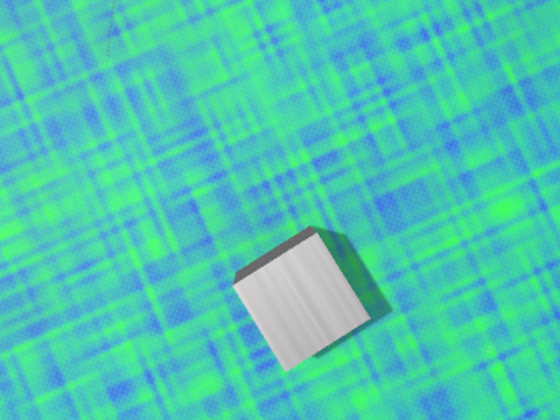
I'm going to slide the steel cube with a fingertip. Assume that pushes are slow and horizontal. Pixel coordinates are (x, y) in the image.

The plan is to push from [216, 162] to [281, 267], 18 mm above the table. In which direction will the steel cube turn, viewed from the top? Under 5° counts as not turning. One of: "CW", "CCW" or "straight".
straight
